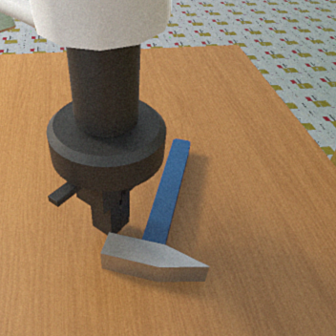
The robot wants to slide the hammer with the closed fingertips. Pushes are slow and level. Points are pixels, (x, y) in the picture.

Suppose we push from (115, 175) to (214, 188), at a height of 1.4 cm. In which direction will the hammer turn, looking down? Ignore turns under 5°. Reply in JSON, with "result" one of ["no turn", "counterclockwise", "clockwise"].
{"result": "clockwise"}
